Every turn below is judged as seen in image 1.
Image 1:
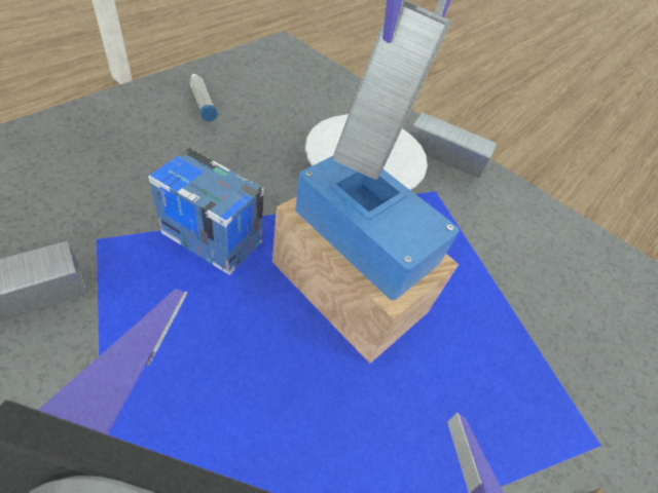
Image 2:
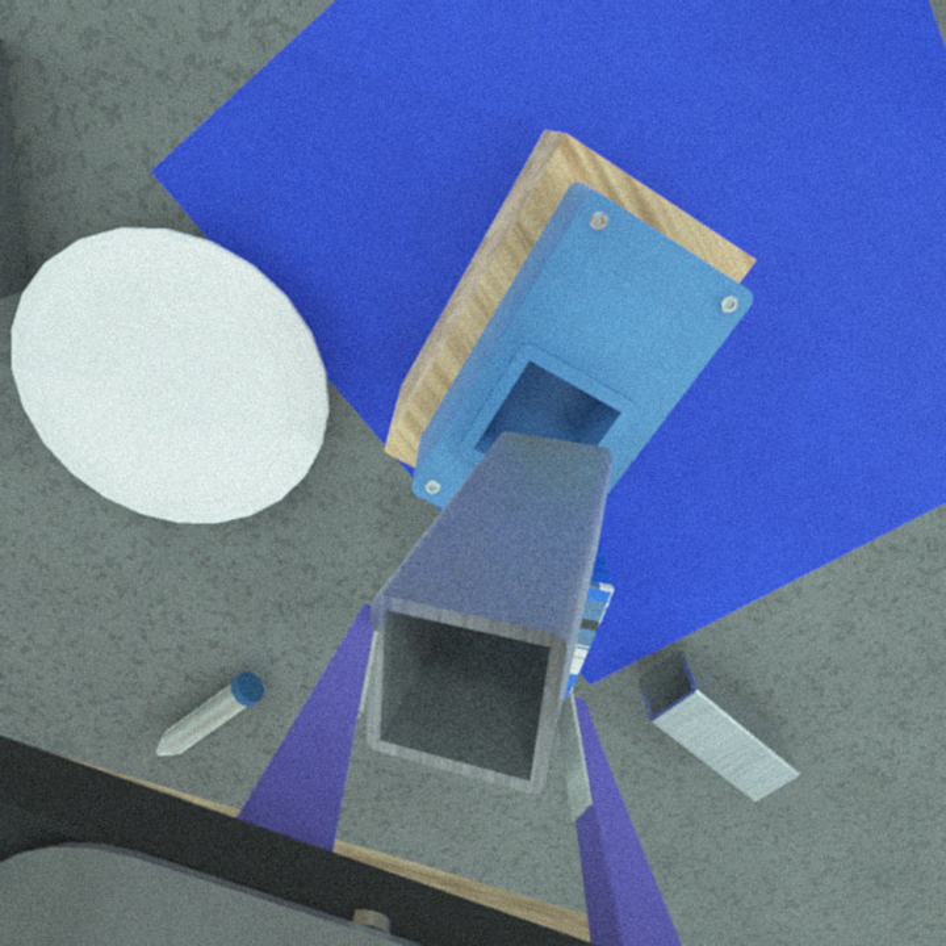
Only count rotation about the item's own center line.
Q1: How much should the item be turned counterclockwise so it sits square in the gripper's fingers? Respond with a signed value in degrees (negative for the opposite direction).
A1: -26
